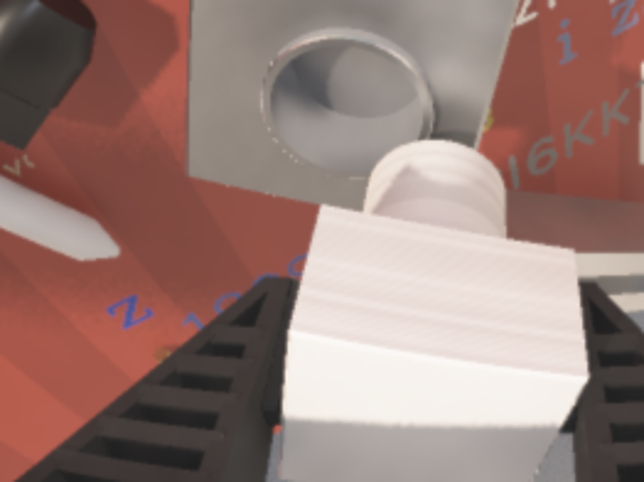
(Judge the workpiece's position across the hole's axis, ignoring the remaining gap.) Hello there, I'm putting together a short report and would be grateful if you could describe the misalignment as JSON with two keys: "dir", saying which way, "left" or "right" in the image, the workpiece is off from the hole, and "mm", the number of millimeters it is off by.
{"dir": "right", "mm": 17.2}
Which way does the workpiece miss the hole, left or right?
right
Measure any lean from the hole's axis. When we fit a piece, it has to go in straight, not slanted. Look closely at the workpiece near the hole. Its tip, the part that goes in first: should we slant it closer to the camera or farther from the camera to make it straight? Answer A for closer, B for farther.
A
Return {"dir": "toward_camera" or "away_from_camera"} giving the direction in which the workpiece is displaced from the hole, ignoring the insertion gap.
{"dir": "away_from_camera"}
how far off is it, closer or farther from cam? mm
farther, 10.5 mm
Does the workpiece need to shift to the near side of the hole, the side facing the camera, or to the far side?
near
